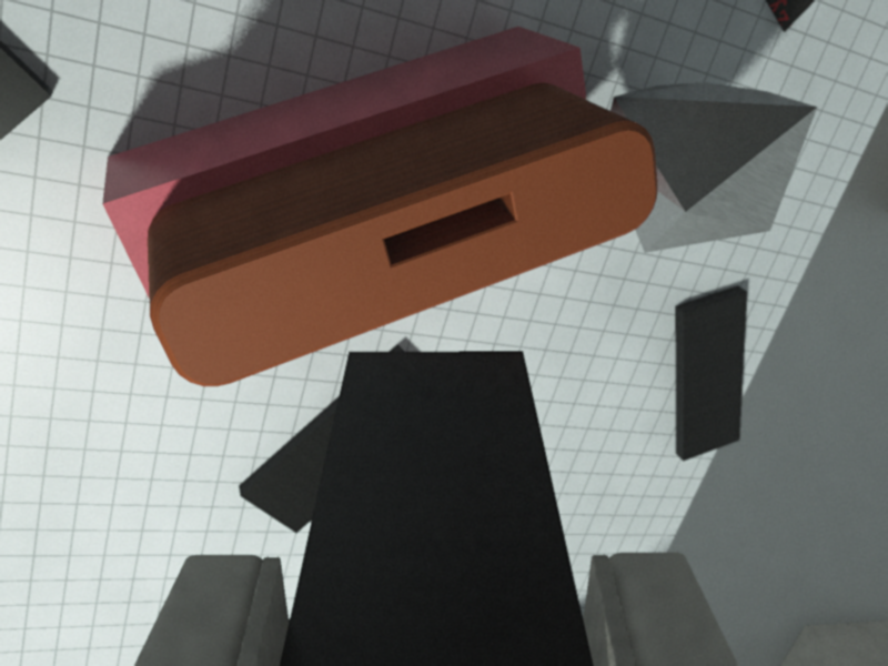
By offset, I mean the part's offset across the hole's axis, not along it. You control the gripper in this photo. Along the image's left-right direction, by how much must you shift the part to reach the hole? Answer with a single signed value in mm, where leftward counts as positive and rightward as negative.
-18 mm
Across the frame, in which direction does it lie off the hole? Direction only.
left
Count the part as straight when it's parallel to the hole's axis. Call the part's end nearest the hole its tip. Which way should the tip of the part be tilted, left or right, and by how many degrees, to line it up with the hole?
Left, 18.2 degrees
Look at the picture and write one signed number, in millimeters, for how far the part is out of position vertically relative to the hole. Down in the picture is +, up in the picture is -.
+7 mm
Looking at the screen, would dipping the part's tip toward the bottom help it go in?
No
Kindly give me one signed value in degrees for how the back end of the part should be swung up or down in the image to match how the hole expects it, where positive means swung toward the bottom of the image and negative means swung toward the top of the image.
+3.8°
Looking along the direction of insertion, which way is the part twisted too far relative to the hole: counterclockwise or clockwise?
clockwise
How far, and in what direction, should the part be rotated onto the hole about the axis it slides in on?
14.1 degrees counterclockwise
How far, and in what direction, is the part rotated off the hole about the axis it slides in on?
14.1 degrees clockwise
